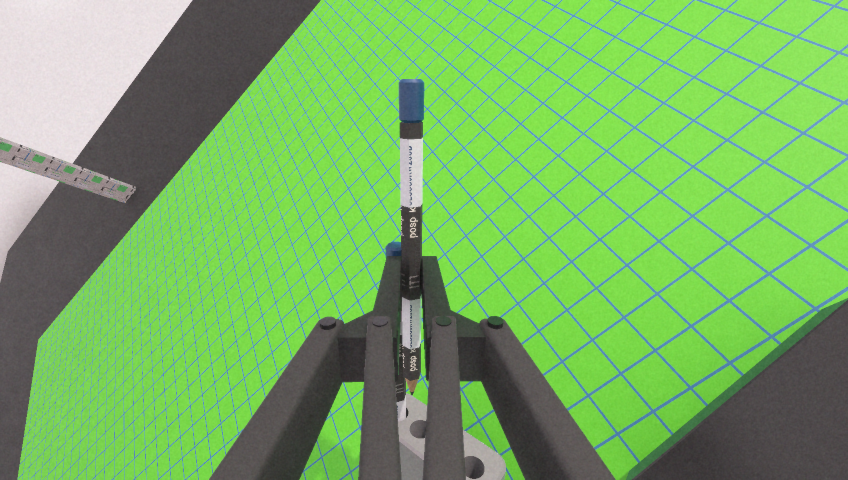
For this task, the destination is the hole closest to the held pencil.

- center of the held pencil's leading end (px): (412, 394)
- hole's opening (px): (420, 429)
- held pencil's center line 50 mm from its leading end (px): (411, 306)
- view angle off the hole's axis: 40.4 deg
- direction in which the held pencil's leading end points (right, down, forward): [0.00, 0.93, 0.37]
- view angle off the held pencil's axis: 44.7 deg
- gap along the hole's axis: 21.6 mm
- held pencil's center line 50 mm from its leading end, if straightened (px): (412, 306)
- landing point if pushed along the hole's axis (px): (411, 427)

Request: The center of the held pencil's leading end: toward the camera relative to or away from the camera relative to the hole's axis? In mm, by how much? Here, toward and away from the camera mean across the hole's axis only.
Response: away, 0.9 mm

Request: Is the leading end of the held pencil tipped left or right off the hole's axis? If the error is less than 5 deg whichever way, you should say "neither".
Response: neither
